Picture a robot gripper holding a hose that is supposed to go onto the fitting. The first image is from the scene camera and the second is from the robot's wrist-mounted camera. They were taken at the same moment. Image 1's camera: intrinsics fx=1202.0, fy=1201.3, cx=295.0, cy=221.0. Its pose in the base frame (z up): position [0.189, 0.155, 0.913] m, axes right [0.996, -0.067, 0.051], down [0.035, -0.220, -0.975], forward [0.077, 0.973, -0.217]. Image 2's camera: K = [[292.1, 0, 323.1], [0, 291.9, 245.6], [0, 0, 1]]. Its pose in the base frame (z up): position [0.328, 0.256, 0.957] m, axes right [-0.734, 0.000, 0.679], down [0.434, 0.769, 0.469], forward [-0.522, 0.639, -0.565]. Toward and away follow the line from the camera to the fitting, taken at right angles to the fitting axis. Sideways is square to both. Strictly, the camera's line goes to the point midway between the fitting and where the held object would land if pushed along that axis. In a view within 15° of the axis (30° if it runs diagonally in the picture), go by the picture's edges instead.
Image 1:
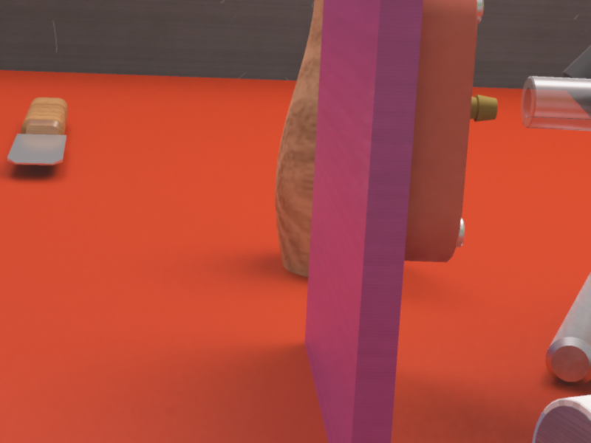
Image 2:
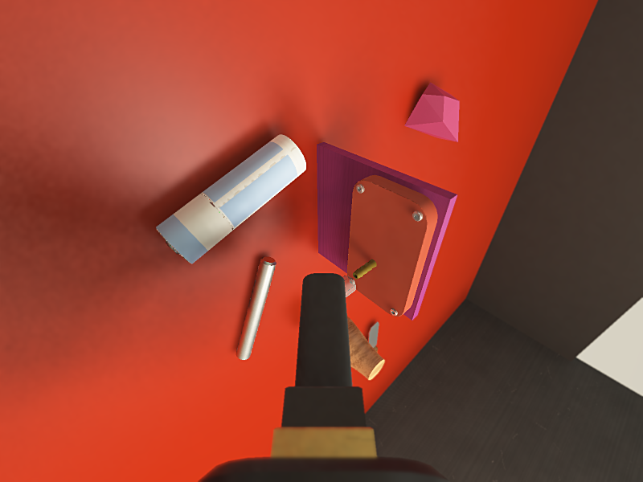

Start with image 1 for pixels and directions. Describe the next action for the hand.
Shift the hose 1.5 mm down in the image. Then guide it straight on.
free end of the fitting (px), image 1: [495, 109]
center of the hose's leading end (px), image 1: [527, 102]
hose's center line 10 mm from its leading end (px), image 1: [581, 104]
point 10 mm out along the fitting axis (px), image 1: [549, 111]
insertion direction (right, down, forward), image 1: [-1.00, -0.04, -0.08]
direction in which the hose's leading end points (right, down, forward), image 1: [-1.00, -0.04, -0.08]
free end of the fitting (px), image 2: [355, 275]
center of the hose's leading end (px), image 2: [349, 282]
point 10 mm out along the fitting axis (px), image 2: [342, 285]
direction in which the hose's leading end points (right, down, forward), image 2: [0.73, -0.43, 0.52]
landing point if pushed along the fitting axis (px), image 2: [357, 277]
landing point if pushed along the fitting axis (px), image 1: [495, 100]
